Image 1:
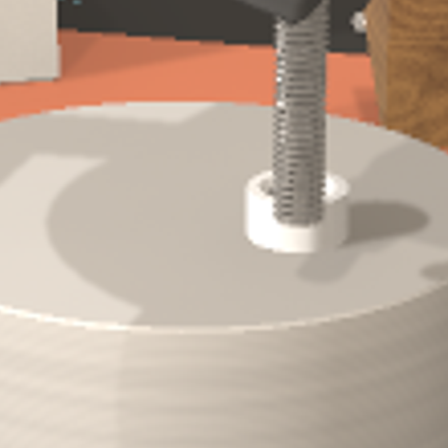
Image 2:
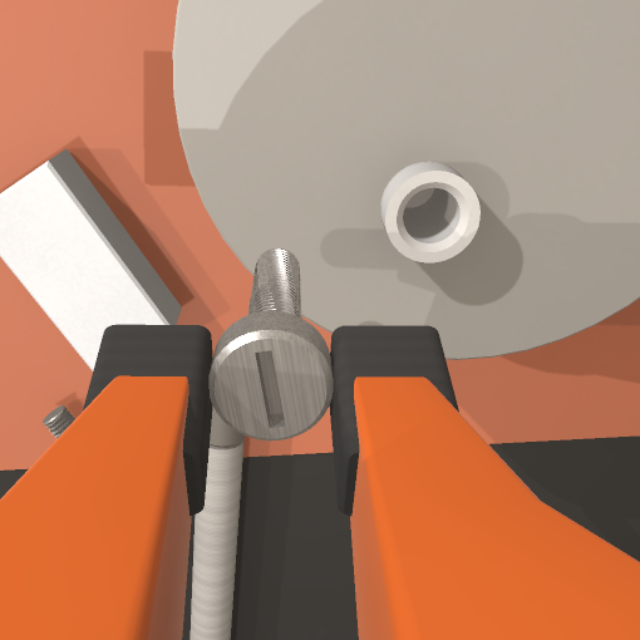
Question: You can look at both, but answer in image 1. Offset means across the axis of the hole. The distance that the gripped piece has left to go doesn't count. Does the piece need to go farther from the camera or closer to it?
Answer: Farther from the camera, by 21.2 mm.

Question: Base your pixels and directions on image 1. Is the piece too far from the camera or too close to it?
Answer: Too close to the camera, by 21.2 mm.
